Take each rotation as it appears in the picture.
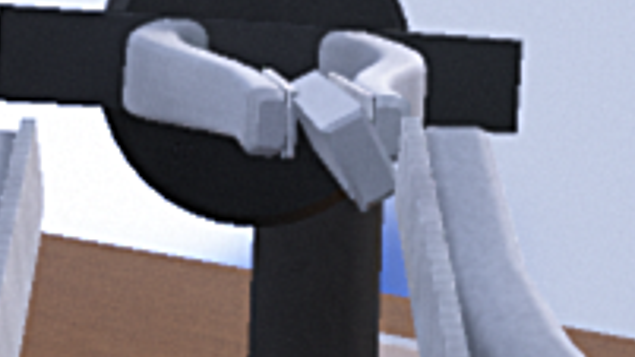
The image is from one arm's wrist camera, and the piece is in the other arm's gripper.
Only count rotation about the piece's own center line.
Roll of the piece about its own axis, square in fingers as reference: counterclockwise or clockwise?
Counterclockwise
